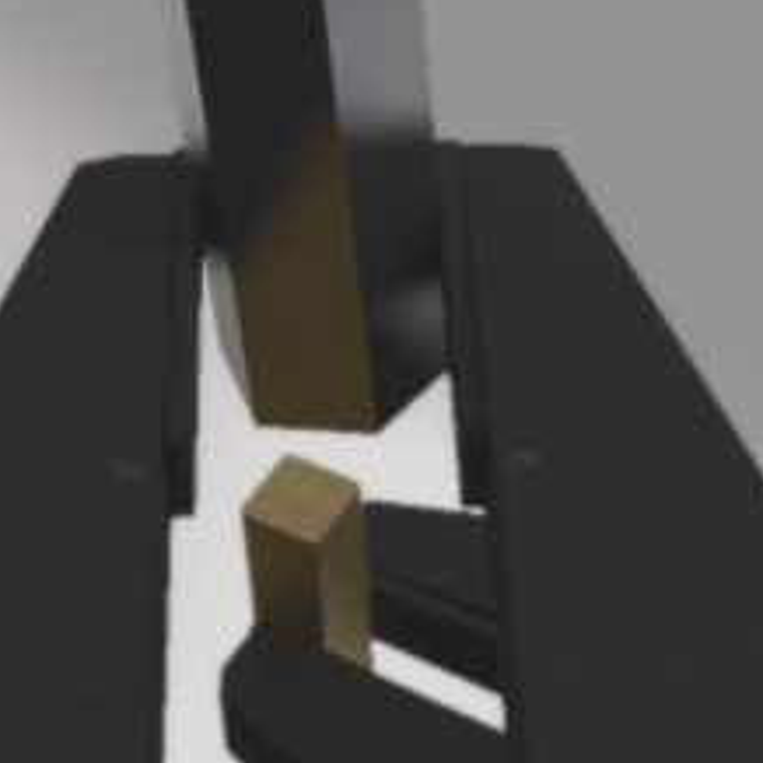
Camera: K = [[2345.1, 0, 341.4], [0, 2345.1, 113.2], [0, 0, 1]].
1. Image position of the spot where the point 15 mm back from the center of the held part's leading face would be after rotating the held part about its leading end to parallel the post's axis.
(322, 173)

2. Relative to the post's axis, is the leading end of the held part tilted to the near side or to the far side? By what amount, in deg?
near side, 1.5 deg

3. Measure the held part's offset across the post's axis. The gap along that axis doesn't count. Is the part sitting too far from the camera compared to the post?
No

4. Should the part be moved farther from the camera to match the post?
Yes

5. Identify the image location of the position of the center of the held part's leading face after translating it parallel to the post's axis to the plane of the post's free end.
(353, 575)

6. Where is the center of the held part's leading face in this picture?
(337, 360)

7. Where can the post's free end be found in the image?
(300, 497)

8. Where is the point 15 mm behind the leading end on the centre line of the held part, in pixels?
(311, 170)

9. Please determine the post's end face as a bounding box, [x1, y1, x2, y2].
[237, 451, 363, 545]

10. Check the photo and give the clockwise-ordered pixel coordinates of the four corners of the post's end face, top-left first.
(286, 451), (363, 483), (315, 545), (237, 511)

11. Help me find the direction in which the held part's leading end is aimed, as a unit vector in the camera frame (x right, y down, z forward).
[0.10, 0.79, 0.60]

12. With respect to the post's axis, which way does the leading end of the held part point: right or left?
right

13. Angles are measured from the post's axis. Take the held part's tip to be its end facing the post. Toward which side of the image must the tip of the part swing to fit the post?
Left
